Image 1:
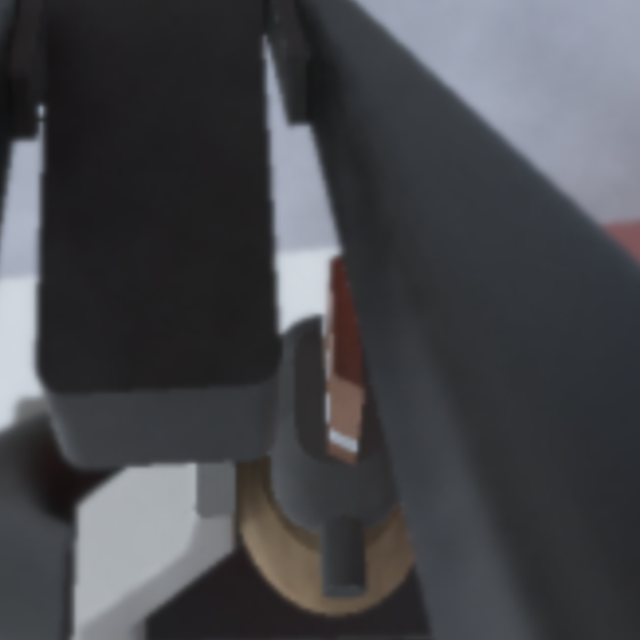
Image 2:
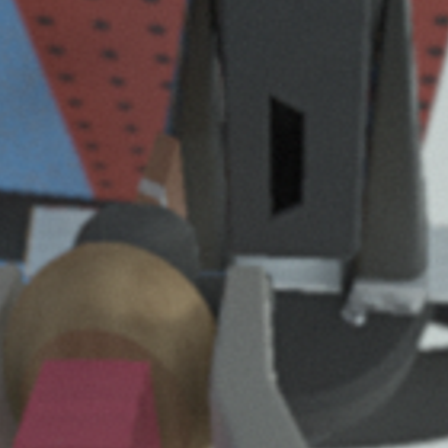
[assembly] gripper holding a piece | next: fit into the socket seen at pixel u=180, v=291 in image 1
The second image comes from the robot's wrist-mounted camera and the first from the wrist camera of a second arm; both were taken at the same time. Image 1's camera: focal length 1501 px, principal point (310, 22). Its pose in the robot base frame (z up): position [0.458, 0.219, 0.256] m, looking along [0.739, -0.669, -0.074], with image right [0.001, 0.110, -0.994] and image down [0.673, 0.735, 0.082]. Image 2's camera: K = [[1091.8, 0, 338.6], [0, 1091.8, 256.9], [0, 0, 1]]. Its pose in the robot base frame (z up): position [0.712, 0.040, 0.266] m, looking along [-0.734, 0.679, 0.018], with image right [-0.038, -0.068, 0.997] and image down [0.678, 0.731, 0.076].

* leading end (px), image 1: (345, 315)
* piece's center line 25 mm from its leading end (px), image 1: (337, 410)
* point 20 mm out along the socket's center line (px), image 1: (187, 359)
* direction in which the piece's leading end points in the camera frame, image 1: [0.02, -0.59, -0.81]
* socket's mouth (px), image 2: (285, 160)
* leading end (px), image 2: (173, 177)
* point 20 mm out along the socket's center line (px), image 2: (277, 231)
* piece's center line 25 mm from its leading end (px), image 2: (144, 282)
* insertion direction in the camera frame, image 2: [0.01, -0.54, 0.84]
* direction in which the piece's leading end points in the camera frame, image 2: [0.02, -0.59, 0.81]
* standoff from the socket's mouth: 1 mm
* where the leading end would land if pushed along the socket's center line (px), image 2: (173, 175)
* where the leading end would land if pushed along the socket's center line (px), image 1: (345, 313)
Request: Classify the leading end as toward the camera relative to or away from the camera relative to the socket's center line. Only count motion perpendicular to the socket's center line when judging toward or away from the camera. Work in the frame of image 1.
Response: toward
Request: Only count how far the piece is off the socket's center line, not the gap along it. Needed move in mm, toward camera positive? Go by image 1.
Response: -2 mm
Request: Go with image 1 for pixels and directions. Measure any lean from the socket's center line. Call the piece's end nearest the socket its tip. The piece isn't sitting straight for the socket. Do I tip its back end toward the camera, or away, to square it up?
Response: Away
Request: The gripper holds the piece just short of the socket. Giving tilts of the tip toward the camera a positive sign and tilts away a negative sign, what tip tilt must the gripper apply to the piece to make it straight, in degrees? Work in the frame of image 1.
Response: +4°
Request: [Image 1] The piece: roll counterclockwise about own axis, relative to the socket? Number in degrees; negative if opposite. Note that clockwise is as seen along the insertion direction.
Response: +2
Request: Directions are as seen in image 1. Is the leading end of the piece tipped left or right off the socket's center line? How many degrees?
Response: 1 degree left
